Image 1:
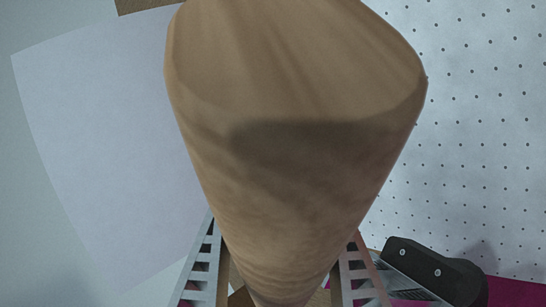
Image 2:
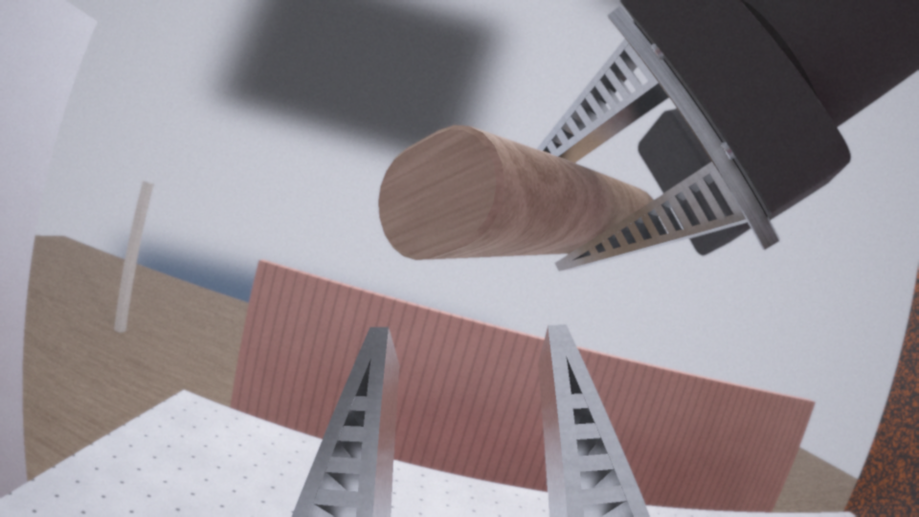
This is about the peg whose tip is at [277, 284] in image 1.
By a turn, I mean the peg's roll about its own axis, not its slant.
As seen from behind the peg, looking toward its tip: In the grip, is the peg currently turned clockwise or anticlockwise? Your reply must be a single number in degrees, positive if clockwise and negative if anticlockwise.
-15
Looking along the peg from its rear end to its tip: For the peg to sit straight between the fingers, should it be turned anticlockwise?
no
